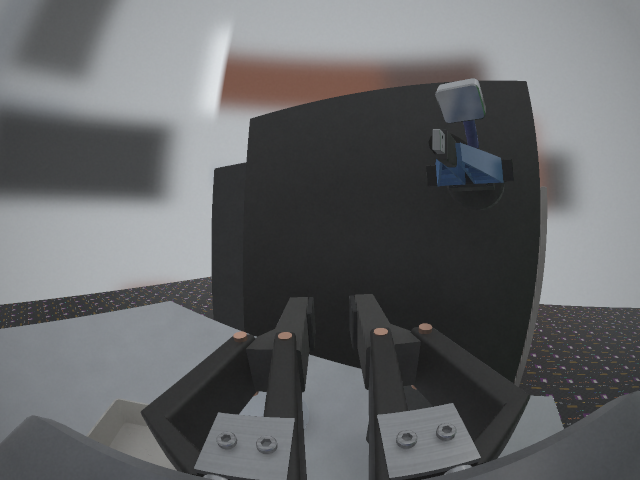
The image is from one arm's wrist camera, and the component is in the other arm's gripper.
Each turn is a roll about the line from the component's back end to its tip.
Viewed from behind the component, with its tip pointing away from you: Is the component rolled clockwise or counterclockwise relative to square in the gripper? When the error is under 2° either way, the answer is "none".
counterclockwise

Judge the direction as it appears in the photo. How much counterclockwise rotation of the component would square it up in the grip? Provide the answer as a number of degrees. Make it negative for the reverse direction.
7

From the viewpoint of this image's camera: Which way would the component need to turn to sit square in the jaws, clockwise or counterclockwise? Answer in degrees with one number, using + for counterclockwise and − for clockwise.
7
